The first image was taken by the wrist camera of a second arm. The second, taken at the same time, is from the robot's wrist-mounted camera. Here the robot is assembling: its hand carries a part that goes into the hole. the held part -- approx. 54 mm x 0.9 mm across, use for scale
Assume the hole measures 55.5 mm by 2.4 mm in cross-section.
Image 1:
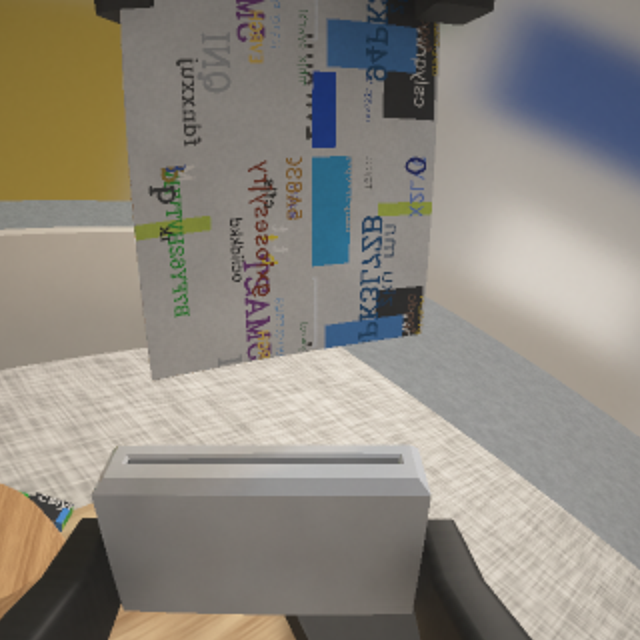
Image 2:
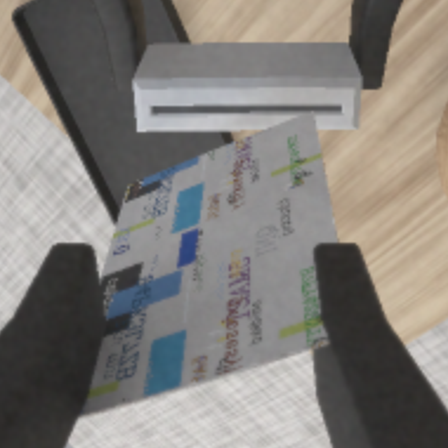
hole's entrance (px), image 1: [260, 458]
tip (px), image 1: [297, 352]
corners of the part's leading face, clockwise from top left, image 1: [159, 377], [413, 333], [416, 335], [160, 379]
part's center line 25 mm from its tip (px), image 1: [296, 218]
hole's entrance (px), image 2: [246, 109]
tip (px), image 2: [218, 149]
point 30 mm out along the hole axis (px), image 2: [246, 156]
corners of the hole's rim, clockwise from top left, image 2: [151, 107], [342, 105], [342, 113], [152, 114]
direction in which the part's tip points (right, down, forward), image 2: [0.01, -0.52, 0.86]
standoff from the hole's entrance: 22 mm
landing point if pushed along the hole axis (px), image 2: [221, 116]
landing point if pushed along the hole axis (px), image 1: [298, 452]

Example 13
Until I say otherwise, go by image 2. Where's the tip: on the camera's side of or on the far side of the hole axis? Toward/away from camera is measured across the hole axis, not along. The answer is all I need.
far side

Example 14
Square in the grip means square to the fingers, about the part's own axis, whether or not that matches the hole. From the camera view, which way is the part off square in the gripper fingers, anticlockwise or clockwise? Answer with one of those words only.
anticlockwise

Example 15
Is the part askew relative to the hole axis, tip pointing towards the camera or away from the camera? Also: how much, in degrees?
0.0°

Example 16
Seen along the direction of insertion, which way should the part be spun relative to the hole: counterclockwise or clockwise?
It should be spun clockwise.

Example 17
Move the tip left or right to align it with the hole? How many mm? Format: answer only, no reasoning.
7 mm right
